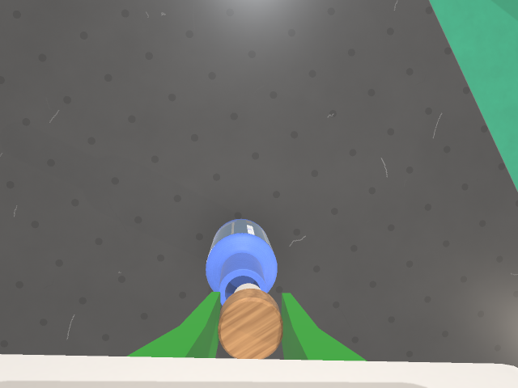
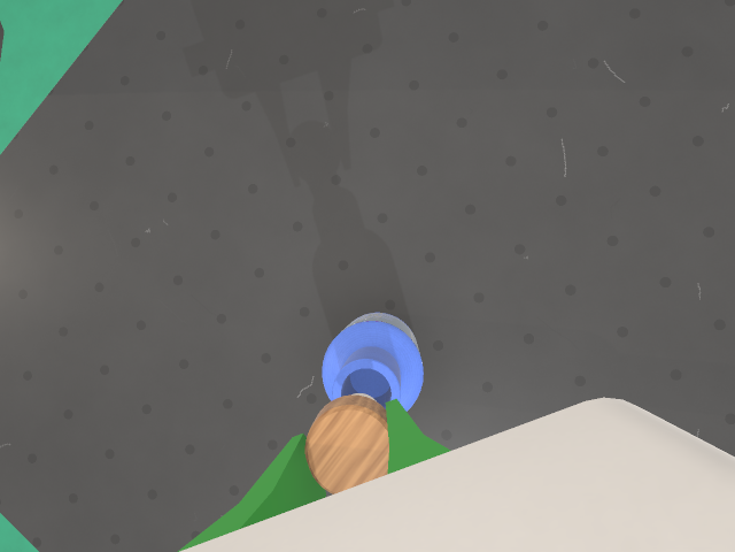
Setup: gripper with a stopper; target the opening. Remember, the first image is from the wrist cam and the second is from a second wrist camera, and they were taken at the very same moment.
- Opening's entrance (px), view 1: (242, 293)
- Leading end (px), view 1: (248, 298)
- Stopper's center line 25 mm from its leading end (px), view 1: (250, 324)
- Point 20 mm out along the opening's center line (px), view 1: (243, 311)
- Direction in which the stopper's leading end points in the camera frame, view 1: [-0.06, -0.04, 1.00]
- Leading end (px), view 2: (359, 415)
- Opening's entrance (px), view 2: (366, 393)
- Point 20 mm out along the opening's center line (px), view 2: (361, 410)
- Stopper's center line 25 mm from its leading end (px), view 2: (352, 445)
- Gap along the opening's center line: 13.1 mm
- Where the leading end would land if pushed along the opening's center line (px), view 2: (363, 403)
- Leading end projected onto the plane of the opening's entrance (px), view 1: (247, 287)

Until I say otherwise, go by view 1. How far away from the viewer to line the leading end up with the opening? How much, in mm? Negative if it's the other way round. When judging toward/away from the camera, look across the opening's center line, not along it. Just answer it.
2.8

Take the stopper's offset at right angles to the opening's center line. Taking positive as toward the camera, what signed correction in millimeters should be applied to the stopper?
-2.8 mm

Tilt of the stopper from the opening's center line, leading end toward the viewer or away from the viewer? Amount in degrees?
Away, 1 deg
